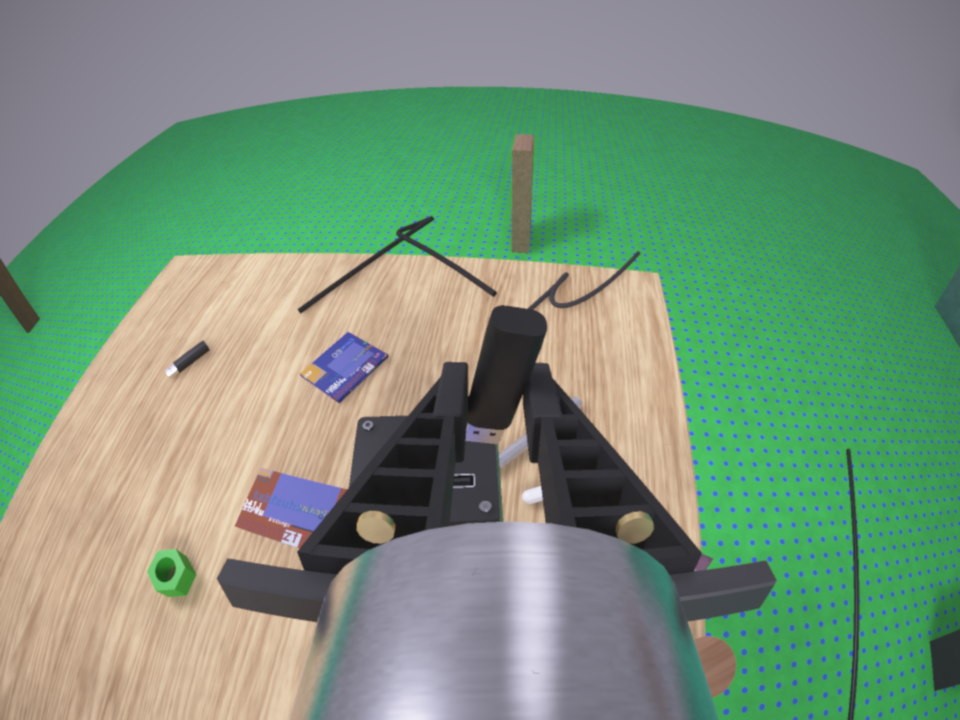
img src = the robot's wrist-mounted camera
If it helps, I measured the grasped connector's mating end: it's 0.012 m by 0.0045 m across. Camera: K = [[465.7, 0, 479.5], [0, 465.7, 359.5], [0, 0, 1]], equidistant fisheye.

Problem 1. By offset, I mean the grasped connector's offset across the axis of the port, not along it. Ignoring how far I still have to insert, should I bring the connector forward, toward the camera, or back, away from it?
I should bring it back.
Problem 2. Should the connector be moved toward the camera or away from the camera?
away from the camera
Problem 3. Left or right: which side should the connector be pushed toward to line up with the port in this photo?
left
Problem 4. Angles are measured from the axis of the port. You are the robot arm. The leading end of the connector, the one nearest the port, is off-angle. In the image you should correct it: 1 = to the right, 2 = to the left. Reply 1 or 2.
1
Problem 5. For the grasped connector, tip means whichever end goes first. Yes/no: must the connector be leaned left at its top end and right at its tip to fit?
yes
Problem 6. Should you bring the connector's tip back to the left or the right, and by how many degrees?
The right, 12°
